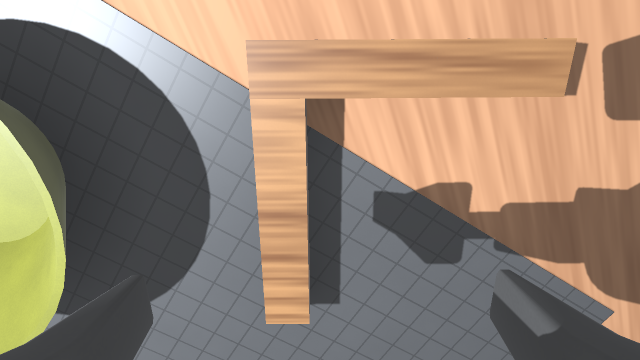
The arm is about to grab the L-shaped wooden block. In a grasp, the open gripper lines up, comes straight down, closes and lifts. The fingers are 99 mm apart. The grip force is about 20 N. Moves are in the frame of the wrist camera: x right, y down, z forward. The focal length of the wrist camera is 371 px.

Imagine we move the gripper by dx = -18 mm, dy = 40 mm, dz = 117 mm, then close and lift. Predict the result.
It's held firmly, and lifts cleanly.

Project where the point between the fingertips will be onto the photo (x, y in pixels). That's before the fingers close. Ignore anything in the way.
(291, 301)

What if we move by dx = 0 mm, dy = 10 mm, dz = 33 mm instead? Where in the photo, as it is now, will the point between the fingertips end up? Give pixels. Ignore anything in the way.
(321, 294)

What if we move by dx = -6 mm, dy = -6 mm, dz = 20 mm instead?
(304, 260)
